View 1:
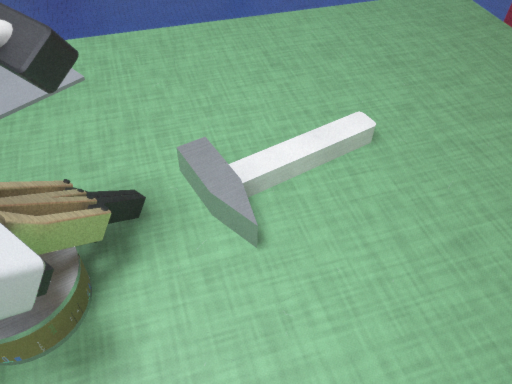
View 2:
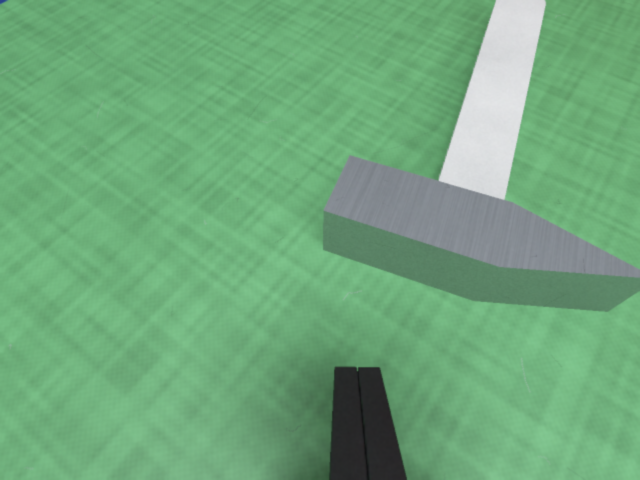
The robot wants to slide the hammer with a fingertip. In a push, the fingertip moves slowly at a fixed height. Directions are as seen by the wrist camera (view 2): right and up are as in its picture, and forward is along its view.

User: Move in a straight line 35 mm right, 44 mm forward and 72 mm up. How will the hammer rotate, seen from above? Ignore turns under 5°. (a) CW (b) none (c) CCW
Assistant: a

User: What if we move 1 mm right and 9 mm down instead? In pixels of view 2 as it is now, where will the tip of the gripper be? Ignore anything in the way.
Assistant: (359, 421)
